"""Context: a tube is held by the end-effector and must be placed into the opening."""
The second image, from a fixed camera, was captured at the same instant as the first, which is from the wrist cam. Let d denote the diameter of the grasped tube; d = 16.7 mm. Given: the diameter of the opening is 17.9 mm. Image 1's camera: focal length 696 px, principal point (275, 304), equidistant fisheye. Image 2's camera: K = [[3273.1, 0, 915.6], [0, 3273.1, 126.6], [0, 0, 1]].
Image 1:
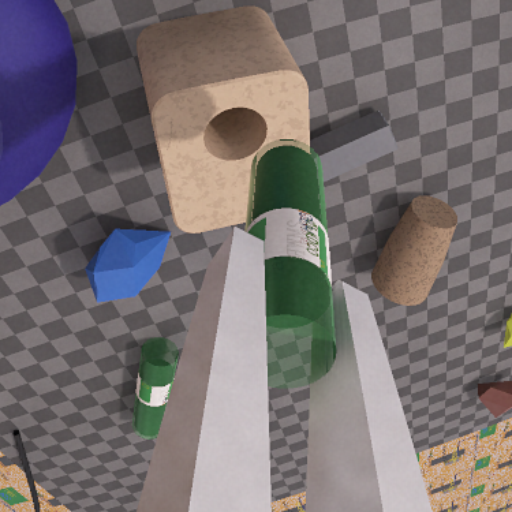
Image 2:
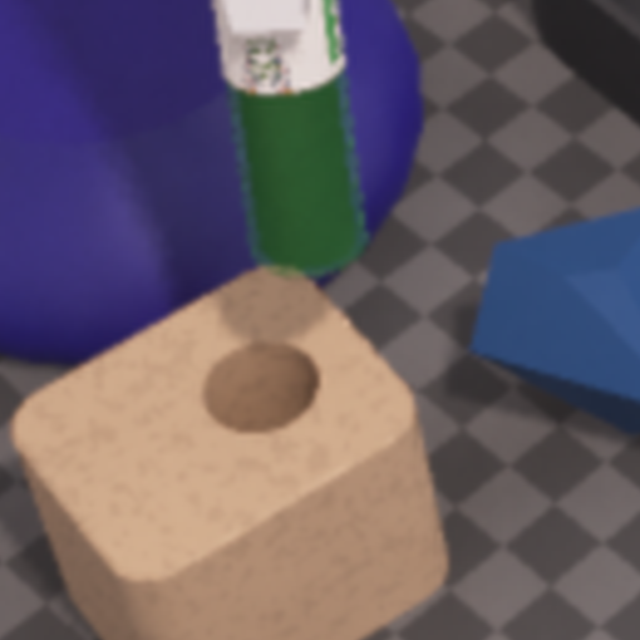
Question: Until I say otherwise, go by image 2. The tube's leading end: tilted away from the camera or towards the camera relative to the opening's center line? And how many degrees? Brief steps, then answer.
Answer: If it were straight, the tube would be seen about 41° from end-on
It's seen about 59° from end-on
Its tail end leans 59 - 41 = 18° away from the camera, so its leading end points towards the camera
=> Towards, 18 degrees

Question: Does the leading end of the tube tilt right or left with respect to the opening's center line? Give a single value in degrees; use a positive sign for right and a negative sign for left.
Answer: -5
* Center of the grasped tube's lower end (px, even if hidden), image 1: (286, 168)
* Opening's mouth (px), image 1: (235, 134)
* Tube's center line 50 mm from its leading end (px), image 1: (285, 306)
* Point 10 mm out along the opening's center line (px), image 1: (243, 156)
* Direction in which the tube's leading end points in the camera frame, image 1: [0.02, -0.64, 0.77]
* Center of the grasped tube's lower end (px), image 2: (309, 251)
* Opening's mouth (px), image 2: (261, 387)
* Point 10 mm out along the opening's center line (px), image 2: (250, 346)
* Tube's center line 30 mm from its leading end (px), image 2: (285, 70)
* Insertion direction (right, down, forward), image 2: [0.02, 0.67, 0.74]
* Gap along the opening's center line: 30.6 mm
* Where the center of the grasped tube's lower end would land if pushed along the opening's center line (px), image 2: (340, 380)
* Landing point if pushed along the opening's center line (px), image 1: (256, 99)
